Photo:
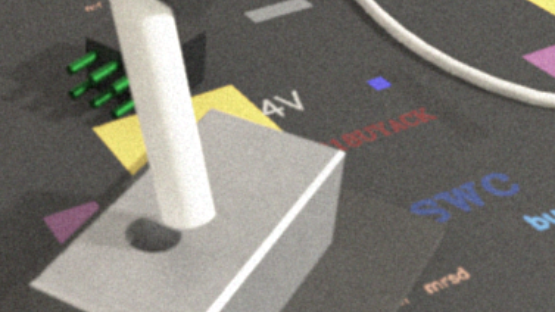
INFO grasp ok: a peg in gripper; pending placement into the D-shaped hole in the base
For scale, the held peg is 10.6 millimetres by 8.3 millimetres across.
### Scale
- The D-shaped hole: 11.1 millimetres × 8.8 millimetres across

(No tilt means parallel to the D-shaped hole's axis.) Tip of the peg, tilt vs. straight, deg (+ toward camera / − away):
10°
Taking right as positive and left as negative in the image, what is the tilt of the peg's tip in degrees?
12°
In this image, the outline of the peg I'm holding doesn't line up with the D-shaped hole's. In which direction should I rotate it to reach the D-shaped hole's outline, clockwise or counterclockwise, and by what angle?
Counterclockwise, 31°.
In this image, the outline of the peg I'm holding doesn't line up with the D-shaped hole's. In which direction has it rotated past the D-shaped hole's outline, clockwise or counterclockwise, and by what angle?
Clockwise, 31°.
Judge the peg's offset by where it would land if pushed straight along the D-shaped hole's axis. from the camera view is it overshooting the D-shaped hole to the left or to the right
to the right
